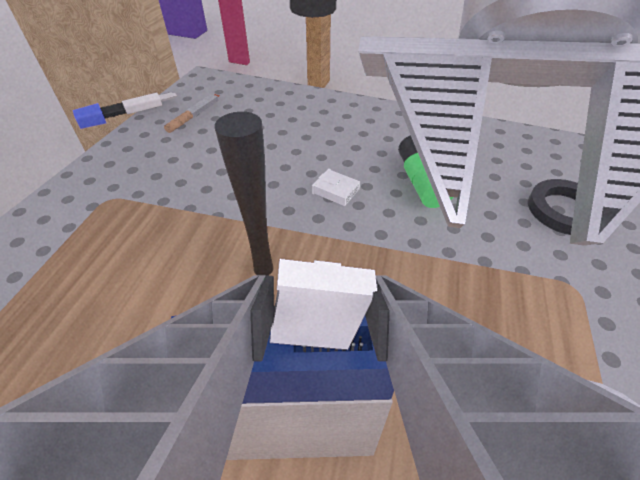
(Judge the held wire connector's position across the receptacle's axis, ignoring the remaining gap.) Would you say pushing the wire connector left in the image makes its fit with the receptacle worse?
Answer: Yes
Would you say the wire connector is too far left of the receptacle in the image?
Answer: Yes
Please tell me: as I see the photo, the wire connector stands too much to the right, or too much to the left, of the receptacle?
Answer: Too much to the left
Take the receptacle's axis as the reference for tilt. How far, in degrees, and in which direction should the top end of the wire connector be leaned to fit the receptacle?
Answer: 11° to the left
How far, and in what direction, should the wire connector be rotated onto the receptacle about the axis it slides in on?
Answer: 2 degrees counterclockwise
